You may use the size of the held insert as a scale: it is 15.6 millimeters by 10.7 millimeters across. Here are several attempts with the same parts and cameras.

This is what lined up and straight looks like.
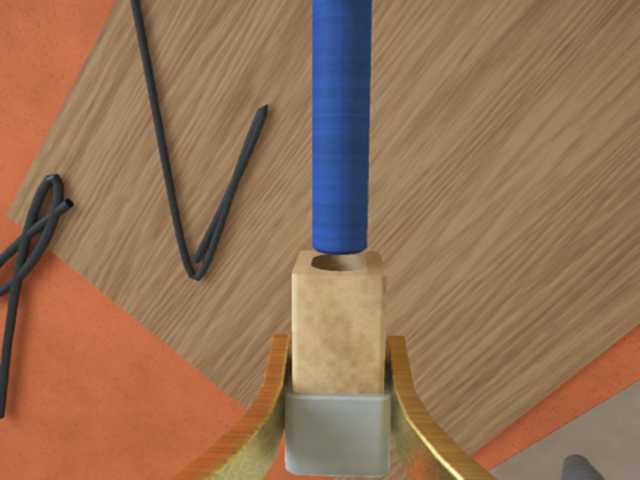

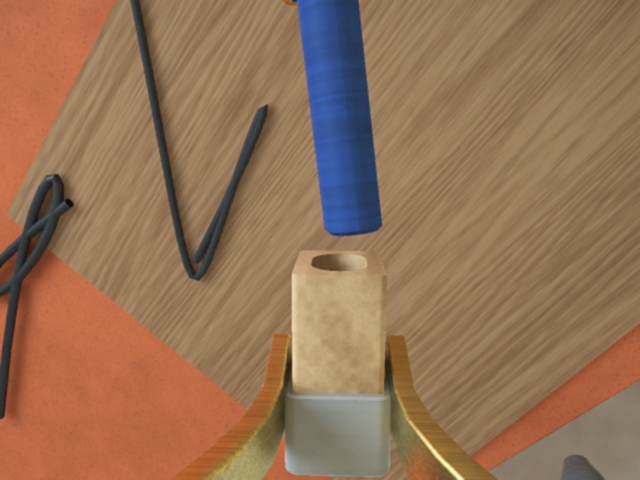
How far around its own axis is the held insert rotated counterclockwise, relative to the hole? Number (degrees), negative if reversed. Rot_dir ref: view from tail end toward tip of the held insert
+9

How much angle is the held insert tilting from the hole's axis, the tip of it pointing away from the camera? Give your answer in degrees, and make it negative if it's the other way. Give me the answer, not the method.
-2

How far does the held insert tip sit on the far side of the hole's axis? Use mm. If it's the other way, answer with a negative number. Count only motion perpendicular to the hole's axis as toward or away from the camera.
+1.0

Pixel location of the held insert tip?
(353, 230)

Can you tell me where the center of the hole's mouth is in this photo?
(339, 261)

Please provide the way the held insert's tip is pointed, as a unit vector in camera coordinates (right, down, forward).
[0.12, 0.98, 0.13]

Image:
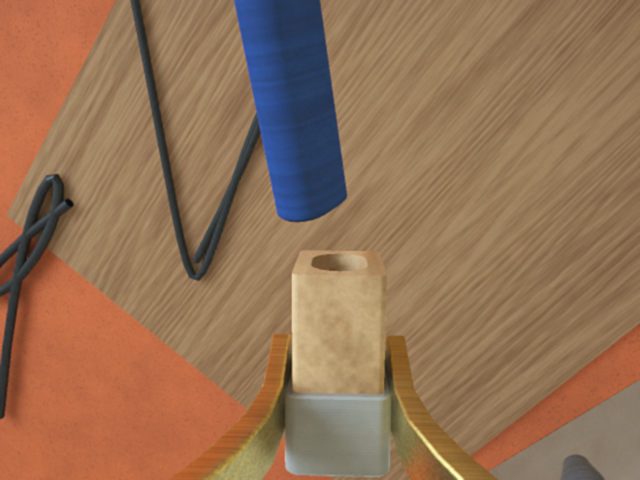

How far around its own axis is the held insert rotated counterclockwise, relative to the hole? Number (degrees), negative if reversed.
-37

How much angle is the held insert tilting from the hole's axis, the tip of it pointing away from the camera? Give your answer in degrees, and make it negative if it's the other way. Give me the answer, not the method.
+15

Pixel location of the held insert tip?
(313, 207)

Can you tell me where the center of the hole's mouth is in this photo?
(339, 261)

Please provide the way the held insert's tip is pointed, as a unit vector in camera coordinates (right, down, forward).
[0.15, 0.89, 0.42]

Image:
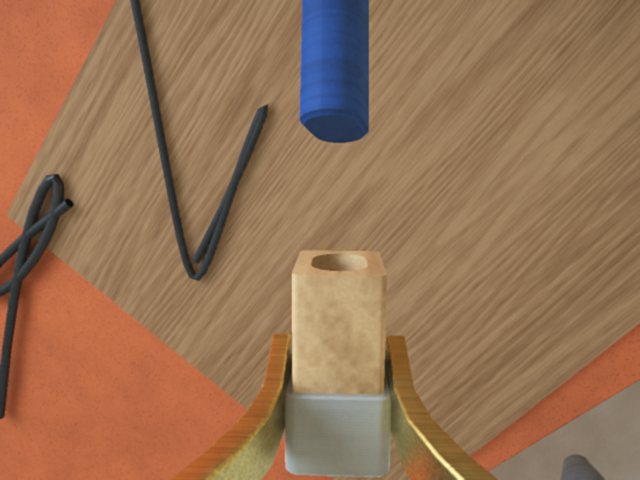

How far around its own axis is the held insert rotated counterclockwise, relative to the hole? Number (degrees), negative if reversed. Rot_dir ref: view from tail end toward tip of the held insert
-17

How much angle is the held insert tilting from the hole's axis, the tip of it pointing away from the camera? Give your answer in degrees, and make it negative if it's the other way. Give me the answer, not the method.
-19

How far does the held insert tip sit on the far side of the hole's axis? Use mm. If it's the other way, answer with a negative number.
-7.7

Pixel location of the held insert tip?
(335, 130)

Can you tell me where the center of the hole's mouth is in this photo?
(339, 261)

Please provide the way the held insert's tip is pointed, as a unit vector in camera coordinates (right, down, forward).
[-0.02, 0.99, -0.15]

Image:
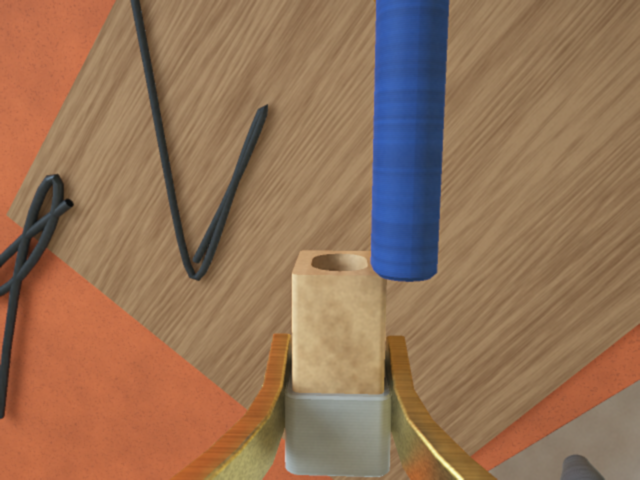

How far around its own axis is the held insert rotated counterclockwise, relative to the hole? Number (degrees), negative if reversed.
+2

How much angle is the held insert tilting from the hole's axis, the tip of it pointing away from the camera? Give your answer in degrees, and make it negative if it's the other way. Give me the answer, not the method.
0

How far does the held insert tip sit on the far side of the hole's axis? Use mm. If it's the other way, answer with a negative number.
-11.9

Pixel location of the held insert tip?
(402, 271)

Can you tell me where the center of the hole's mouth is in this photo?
(339, 261)

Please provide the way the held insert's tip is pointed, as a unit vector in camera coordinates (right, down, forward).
[0.00, 0.98, 0.18]

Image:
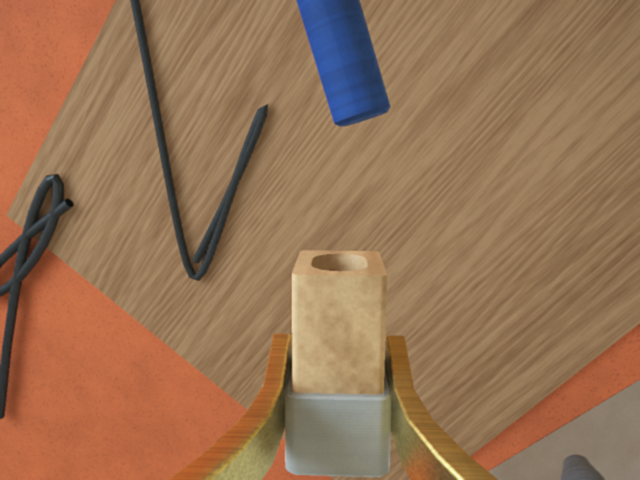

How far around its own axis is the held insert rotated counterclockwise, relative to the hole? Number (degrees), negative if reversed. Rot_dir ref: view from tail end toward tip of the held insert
-10

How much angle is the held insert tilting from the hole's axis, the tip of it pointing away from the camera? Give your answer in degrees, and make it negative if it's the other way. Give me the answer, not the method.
-1

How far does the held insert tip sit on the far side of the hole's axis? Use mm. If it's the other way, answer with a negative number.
+2.3

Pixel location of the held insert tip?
(364, 119)

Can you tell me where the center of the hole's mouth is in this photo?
(339, 261)

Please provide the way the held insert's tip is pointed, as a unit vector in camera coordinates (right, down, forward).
[0.30, 0.94, 0.14]

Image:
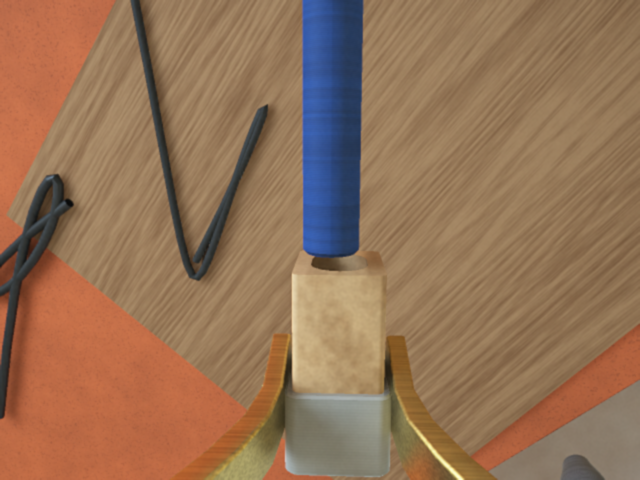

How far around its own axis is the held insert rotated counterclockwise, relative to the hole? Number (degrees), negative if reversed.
0

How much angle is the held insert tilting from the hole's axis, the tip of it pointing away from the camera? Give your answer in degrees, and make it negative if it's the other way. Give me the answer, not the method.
0

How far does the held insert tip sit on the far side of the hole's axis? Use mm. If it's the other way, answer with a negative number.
-1.6

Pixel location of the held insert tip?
(331, 250)

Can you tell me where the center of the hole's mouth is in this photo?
(339, 261)

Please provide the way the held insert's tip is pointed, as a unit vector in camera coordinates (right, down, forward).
[0.00, 0.98, 0.18]

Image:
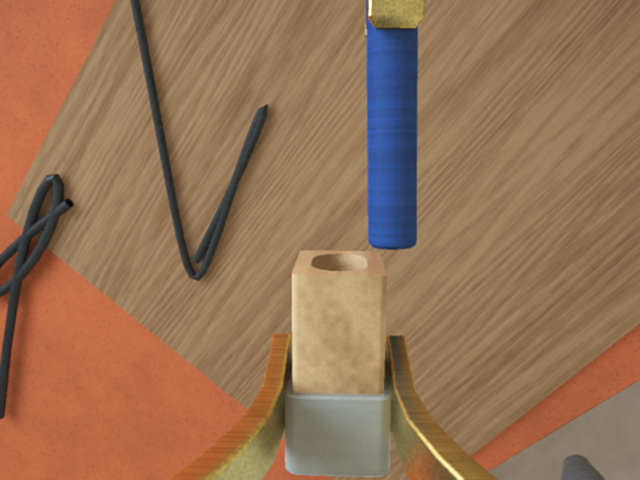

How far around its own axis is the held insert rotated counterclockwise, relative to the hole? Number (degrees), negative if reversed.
-1

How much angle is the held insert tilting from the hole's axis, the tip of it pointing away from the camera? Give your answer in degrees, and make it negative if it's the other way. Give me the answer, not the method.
-1

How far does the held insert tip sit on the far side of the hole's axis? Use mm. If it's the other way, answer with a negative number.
+17.6

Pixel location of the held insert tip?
(391, 244)

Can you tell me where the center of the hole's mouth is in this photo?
(339, 261)

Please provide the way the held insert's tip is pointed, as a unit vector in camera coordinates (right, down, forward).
[0.02, 0.99, 0.15]
